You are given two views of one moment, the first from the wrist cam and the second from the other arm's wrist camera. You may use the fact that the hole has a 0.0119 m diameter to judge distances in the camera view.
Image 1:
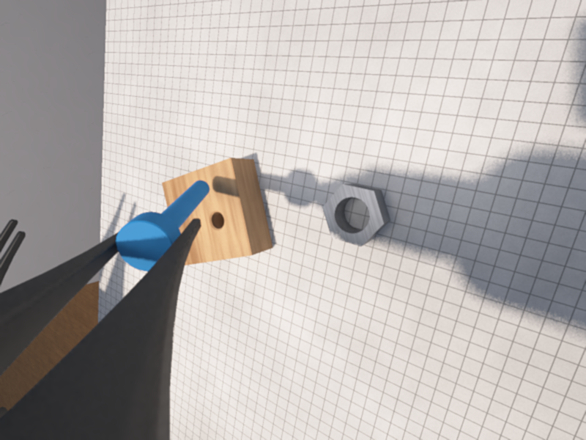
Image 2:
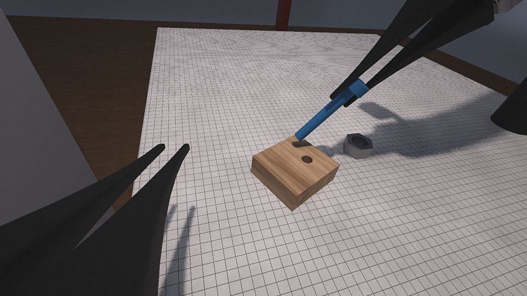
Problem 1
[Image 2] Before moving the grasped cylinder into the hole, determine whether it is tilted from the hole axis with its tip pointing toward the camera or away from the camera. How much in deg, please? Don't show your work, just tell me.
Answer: 11° toward
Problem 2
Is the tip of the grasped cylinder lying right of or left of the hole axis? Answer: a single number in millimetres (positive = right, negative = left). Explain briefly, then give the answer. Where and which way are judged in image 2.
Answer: Tip at (298, 137), hole at (307, 158)
Gap along the axis ≈ 13.3 mm
Pushed straight in, it lands at (295, 146)
Its miss has a component of 14.4 px left
Scale that way ≈ 0.9 px/mm
Offset = 14.4 / 0.9 = 16.0 mm
So: -16.0
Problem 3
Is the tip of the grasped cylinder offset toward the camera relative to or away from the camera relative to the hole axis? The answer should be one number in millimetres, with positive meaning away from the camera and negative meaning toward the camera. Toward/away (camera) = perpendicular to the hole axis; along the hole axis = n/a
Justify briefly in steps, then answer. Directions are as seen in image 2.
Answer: Image 2: tip at (298, 137), hole at (307, 158)
Image 1: tip at (201, 188), hole at (216, 220)
Let g be the gap along the axis, d the offset away from image 2's camera, and s the offset to the right in image 2
s ≈ -15.9 mm
In image 2 it looks 20.0 mm out along the axis: 0.75 g + 0.66 d + 0.03 s = 20.0
In image 1 it looks 6.0 mm out along the axis: 0.69 g - 0.6 d - 0.41 s = 6.0
Solving: g = 13.2 mm, d = 16.0 mm
So: 16.0
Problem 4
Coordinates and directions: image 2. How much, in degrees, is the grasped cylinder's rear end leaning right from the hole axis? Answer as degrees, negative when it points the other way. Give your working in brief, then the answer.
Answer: Tip at (298, 137)
50 mm back along its center line: (332, 106)
If it were straight, that would be at (308, 97)
The difference has a component of 26.0 px right
At about 1.03 px/mm, that's 26.0 / 1.03 = 25.2 mm
Its rear end leans asin(25.2 / 50) = 30° that way, so its tip points left
So: 30
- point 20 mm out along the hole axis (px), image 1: (194, 224)
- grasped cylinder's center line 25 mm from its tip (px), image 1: (189, 200)
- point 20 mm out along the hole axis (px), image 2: (311, 144)
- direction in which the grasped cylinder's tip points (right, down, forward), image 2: [-0.62, 0.60, 0.51]
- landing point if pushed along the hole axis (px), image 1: (215, 187)
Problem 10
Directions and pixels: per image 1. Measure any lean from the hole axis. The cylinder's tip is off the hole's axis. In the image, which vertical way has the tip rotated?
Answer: Up
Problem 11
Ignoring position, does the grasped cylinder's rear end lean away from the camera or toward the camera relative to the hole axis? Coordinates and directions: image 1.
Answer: toward
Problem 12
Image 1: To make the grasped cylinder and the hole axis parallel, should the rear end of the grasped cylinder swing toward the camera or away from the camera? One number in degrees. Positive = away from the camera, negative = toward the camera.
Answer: 28
